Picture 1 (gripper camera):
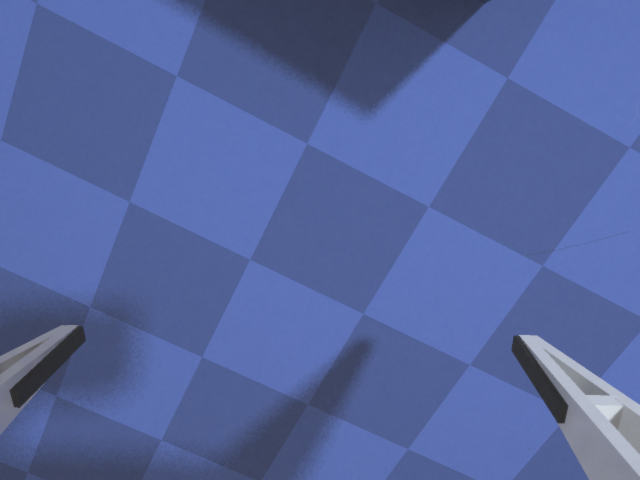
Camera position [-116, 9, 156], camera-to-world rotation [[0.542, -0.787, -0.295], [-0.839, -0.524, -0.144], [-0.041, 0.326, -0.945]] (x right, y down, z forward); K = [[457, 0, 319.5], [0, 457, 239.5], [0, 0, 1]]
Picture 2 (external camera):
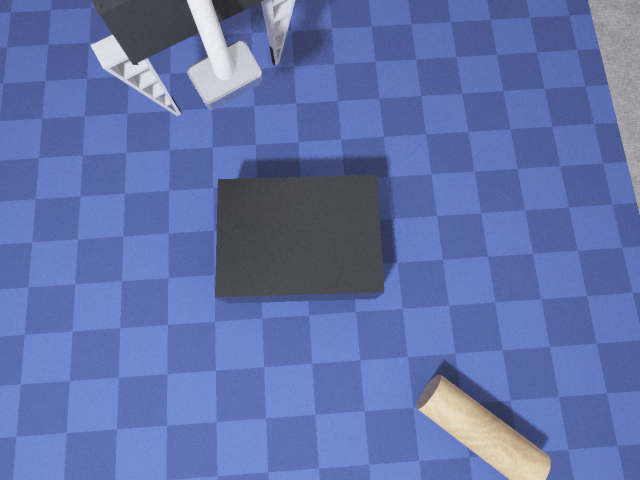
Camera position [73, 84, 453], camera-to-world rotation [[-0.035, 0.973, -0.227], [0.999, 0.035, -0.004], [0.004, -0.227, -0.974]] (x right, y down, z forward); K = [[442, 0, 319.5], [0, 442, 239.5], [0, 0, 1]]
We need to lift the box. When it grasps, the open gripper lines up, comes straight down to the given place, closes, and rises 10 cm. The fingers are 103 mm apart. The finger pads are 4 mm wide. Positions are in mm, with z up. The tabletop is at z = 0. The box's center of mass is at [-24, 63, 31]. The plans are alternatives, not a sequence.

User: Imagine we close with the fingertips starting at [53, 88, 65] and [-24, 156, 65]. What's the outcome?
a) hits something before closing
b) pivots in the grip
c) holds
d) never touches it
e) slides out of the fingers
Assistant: d

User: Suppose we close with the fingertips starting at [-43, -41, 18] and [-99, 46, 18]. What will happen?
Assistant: It slips out as the fingers close.
